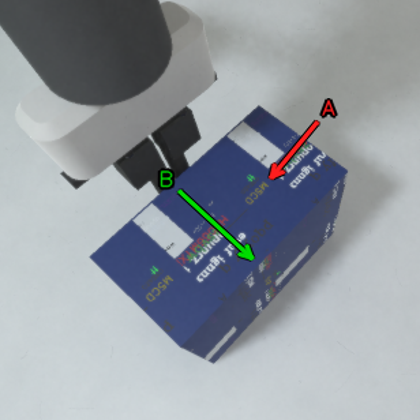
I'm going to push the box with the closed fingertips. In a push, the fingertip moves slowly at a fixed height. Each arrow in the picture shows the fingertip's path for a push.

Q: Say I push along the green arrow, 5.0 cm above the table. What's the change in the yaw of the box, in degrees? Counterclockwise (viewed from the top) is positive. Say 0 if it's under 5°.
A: 0
